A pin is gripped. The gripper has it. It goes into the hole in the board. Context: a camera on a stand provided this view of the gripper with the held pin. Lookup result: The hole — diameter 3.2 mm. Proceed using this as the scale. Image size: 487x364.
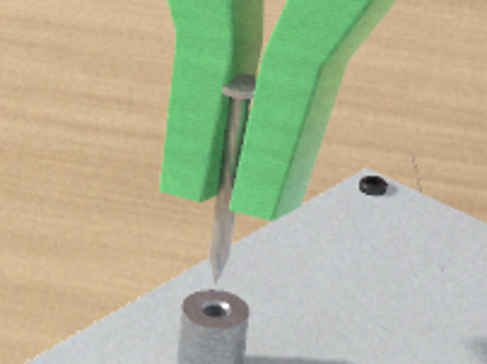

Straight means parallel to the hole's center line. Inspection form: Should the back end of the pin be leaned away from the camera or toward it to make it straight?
The back end should be leaned 6° toward the camera.
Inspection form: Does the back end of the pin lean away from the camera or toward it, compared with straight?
The back end leans 6° away from the camera.
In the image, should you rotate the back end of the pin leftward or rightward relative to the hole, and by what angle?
Leftward, 2°
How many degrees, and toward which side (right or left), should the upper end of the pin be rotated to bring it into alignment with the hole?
2° to the left
